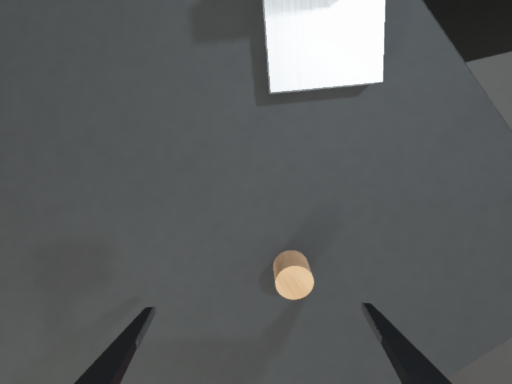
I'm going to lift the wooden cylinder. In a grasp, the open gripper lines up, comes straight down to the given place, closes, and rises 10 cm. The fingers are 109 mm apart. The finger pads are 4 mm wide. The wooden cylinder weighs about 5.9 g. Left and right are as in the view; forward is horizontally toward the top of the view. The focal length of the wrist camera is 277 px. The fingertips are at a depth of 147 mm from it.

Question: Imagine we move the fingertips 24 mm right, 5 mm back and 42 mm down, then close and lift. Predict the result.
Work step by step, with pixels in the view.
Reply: Open fingertips: (212, 274) and (372, 271)
Their height above the table: 8 mm
Way in: clear.
The fingers overlap it by 12 mm from their tips.
Width at the pads: 24 mm
Once gripped, the pads press on it head-on.
Weight: about 5.9 g
Center of mass: (292, 274), 1 mm horizontally from the middle of where it's gripped
The pads can hold that.
Answer: It's held firmly, and lifts cleanly.

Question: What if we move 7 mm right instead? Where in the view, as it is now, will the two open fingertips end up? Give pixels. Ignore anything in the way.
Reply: (169, 309) and (374, 305)
